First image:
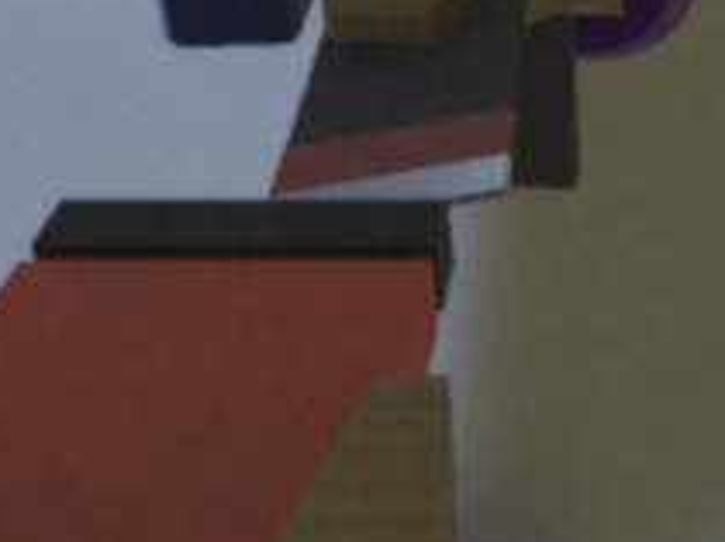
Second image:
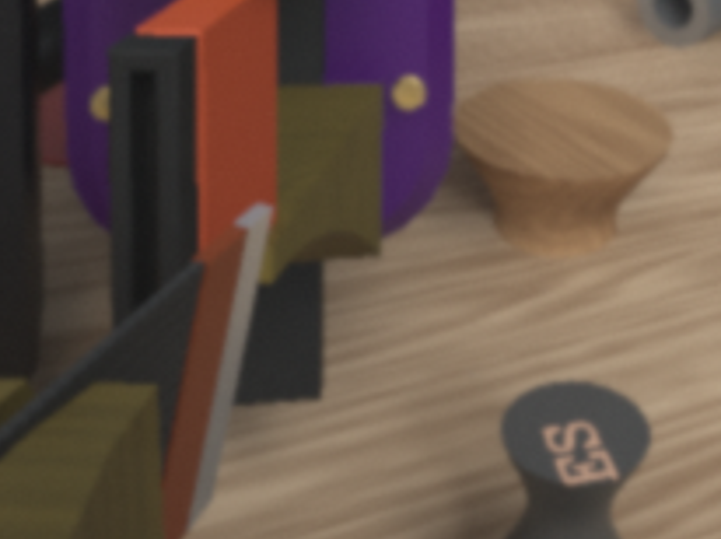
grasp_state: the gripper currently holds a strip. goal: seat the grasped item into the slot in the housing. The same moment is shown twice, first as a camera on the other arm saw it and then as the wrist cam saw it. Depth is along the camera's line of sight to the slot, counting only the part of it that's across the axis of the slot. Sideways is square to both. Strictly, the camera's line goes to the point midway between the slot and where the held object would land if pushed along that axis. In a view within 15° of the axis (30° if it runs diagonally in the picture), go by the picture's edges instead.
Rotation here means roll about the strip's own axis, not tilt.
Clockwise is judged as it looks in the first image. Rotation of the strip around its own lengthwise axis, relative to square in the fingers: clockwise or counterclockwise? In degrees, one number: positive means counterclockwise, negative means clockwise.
+11
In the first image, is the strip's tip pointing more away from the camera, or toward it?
toward
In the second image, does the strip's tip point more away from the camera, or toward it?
away
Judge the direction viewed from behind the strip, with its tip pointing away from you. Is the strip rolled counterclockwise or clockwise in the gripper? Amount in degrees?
clockwise, 11 deg
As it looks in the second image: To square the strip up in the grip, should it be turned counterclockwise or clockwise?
counterclockwise
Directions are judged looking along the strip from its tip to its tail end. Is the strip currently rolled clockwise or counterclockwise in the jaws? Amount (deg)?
counterclockwise, 11 deg
